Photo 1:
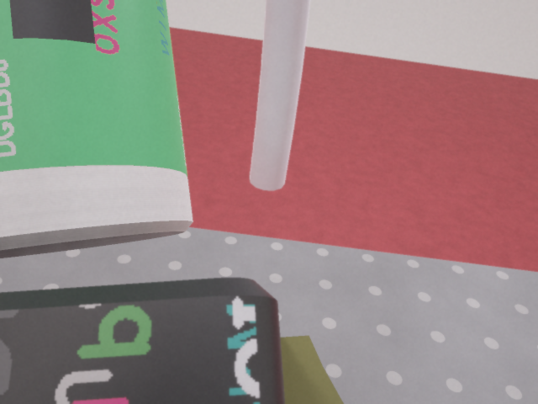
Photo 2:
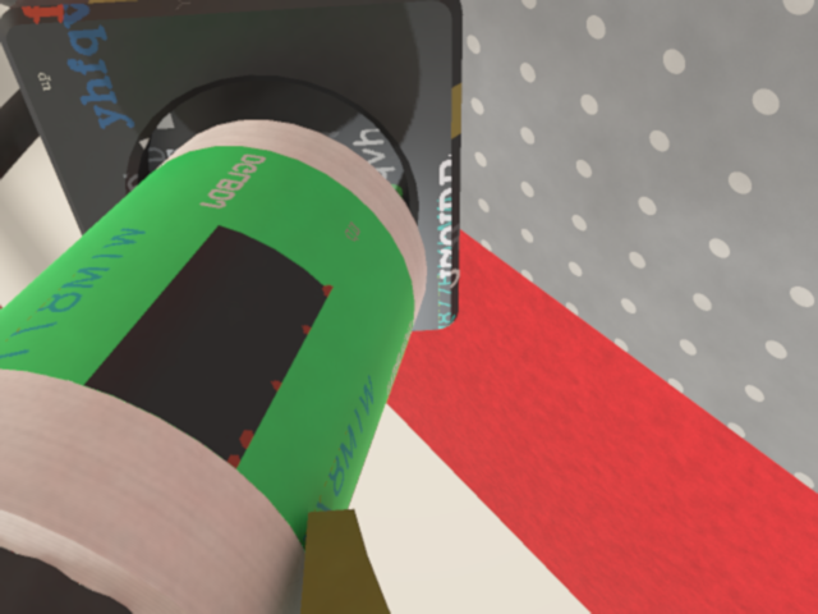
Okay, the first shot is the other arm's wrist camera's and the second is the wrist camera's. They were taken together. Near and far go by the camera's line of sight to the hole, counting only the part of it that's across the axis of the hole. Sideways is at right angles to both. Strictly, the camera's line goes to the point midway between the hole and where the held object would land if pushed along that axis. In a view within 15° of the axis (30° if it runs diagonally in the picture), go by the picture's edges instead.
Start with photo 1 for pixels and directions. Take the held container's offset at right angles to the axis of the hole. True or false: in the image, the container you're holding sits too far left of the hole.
True
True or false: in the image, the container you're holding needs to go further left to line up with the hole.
False
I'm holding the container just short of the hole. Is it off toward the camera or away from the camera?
It's off away from the camera.
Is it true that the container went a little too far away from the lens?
Yes
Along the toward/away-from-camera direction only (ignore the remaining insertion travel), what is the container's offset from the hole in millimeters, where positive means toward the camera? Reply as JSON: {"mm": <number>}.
{"mm": -6.6}
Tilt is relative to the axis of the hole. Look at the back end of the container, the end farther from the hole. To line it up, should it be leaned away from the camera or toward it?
Away
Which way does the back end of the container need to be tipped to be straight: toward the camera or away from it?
The back end needs to be tipped away from the camera.
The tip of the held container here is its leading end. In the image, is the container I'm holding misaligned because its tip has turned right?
Yes
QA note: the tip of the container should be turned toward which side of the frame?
Left
